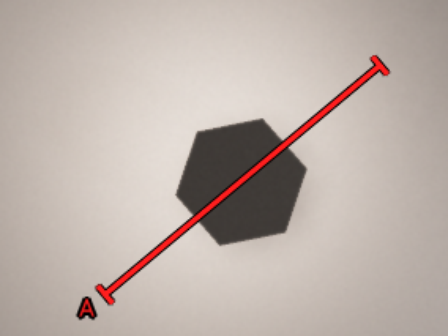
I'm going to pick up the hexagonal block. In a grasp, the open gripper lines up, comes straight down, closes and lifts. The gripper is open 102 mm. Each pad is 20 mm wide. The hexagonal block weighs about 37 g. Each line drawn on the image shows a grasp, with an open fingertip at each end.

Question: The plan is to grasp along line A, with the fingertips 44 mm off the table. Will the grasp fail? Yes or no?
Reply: Yes
